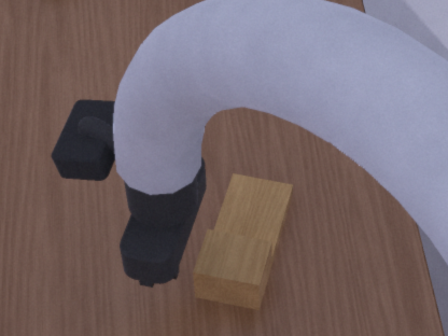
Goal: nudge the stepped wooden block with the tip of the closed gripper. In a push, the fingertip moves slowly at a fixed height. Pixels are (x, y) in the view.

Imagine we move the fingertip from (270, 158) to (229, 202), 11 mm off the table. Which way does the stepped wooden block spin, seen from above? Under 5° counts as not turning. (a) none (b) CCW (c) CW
b
